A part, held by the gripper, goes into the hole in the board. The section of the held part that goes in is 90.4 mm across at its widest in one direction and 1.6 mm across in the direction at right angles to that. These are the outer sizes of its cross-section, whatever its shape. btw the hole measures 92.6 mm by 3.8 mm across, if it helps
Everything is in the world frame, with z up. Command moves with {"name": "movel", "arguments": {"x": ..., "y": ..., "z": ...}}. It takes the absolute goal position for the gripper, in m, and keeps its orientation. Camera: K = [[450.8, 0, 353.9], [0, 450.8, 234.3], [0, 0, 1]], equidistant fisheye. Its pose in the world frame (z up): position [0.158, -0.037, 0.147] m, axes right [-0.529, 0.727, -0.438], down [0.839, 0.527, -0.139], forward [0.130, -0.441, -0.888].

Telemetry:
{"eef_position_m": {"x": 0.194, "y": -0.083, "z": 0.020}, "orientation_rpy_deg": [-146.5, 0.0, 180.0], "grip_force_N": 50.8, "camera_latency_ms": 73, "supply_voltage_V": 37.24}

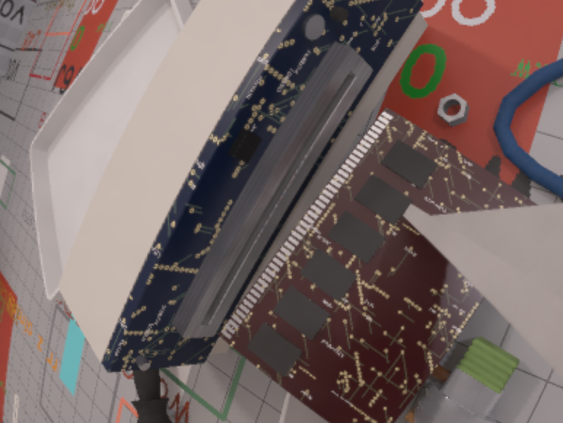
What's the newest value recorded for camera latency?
73 ms

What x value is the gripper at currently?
0.194 m

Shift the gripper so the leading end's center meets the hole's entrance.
{"name": "movel", "arguments": {"x": 0.195, "y": -0.090, "z": 0.028}}
